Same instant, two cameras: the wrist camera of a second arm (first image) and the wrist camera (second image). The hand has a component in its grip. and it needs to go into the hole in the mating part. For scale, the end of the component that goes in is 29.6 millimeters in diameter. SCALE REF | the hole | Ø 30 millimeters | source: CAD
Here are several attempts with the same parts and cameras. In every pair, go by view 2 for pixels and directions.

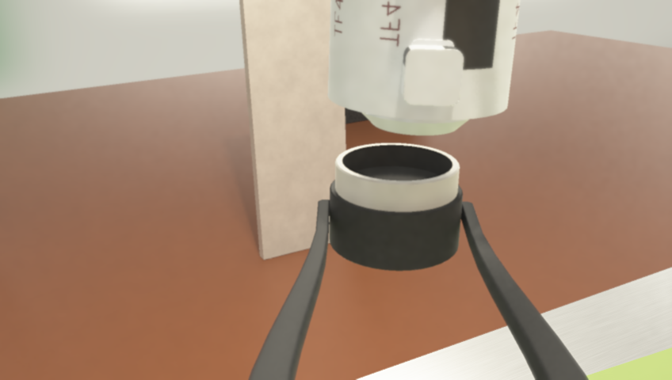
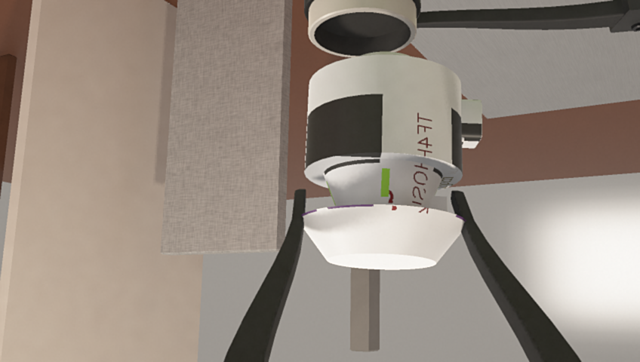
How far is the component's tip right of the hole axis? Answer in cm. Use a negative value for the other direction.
0.7
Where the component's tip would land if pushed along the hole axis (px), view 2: [384, 30]
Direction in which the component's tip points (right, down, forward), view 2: [0.04, -0.96, 0.26]

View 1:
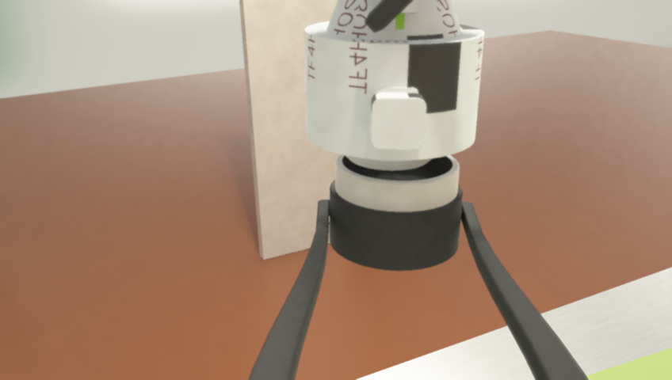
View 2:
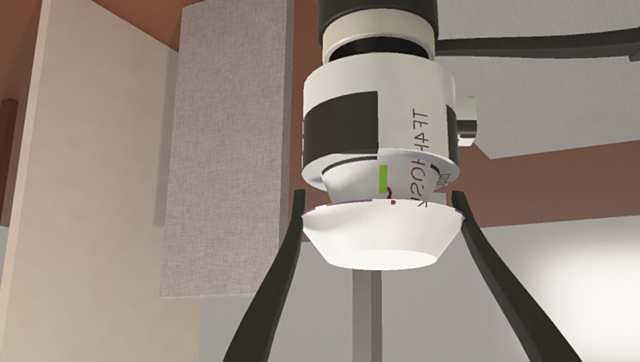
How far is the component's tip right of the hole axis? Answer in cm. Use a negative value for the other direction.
0.0
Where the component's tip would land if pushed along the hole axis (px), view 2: [378, 65]
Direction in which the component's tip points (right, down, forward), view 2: [0.01, -0.95, 0.30]

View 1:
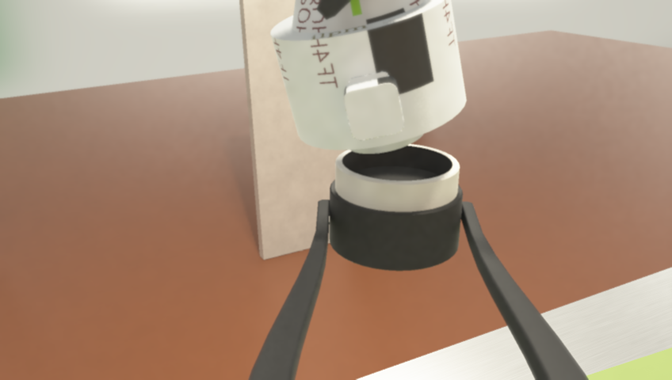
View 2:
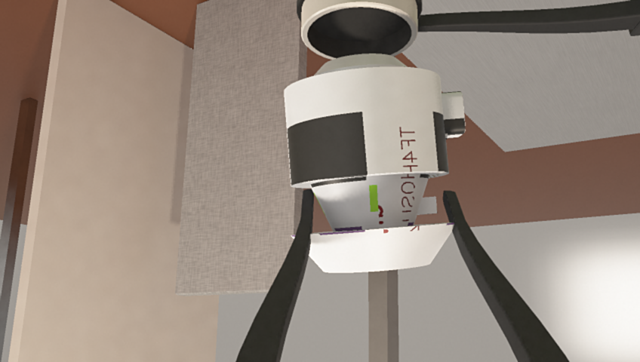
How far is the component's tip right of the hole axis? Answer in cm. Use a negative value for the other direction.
0.0
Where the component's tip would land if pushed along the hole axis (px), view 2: [359, 41]
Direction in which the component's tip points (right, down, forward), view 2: [-0.08, -0.99, 0.07]
